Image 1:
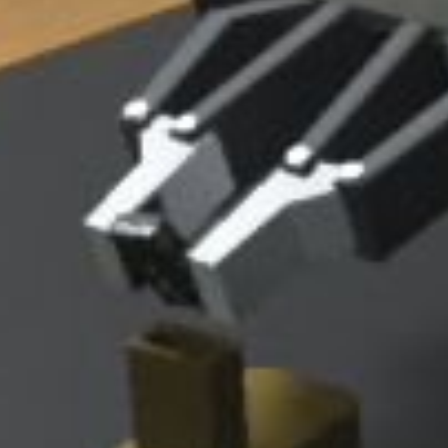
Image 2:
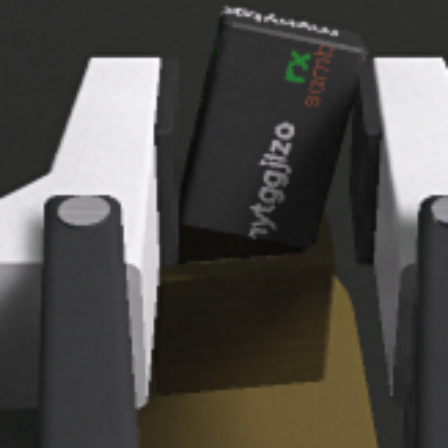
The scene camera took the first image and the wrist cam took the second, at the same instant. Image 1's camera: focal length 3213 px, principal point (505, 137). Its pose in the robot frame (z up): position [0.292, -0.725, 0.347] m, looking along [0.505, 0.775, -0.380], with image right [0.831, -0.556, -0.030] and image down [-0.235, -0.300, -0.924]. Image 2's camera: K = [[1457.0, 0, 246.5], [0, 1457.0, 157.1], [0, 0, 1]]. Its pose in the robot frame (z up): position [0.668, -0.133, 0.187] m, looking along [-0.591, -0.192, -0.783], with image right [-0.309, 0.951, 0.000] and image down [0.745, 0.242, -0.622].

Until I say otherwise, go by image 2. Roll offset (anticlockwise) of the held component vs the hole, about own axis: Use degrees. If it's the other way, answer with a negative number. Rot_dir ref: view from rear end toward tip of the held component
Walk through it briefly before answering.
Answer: Across its tip, its midline runs from (175, 213) to (311, 239)
Matched to the hole, that would run from (175, 216) to (310, 236)
So it's rolled about 6° clockwise
=> -6
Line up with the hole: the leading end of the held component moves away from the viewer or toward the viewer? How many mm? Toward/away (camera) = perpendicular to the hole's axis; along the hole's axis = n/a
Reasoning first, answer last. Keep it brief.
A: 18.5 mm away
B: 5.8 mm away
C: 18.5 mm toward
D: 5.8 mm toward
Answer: Image 2: tip at (244, 226), hole at (236, 227)
Image 1: tip at (196, 296), hole at (183, 341)
Let g be the gap along the axis, d the offset away from image 2's camera, and s the offset to the right in image 2
s ≈ 0.9 mm
In image 2 it looks 0.1 mm out along the axis: 0.58 g + 0.81 d = 0.1
In image 1 it looks 9.5 mm out along the axis: 0.9 g - 0.31 d + 0.31 s = 9.5
Solving: g = 8.3 mm, d = -5.8 mm
=> B
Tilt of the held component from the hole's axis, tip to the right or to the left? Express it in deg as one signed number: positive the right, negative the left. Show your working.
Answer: Tip at (244, 226)
20 mm back along its center line: (286, 60)
If it were straight, that would be at (243, 110)
The difference has a component of 44.2 px to the right
At about 9.61 px/mm, that's 44.2 / 9.61 = 4.6 mm
Its rear end leans asin(4.6 / 20) = 13° that way, so its tip points to the left
=> -13
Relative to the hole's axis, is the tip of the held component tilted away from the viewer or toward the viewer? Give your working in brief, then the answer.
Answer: If it were straight, the held component would be seen about 36° from end-on
It's seen about 67° from end-on
Its rear end leans 67 - 36 = 31° away from the viewer, so its tip points toward the viewer
=> Toward
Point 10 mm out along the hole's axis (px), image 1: (180, 299)
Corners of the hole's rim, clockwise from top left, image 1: (141, 340), (163, 326), (226, 343), (204, 357)
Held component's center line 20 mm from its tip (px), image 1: (143, 235)
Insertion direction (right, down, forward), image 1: [0.03, 0.92, 0.38]
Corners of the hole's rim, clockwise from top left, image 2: (162, 207), (302, 195), (311, 248), (167, 260)
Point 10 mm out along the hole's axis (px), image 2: (235, 175)
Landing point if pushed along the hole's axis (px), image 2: (244, 267)
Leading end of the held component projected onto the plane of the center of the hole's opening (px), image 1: (198, 330)
